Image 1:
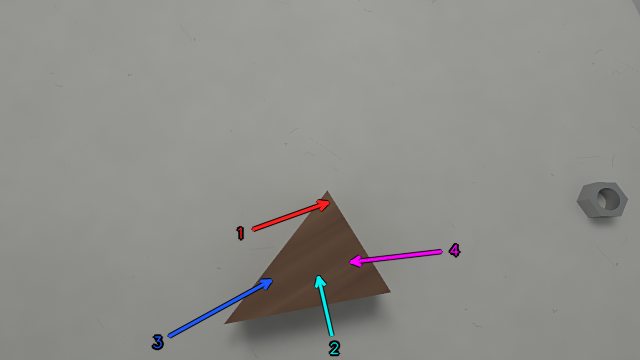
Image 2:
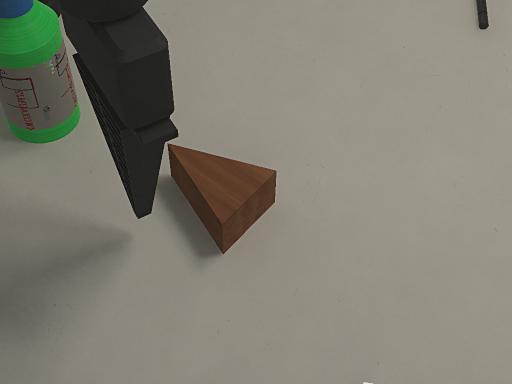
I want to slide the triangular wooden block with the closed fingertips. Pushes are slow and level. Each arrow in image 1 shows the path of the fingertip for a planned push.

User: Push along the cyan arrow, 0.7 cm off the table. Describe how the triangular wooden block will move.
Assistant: It slides along with almost no turn.
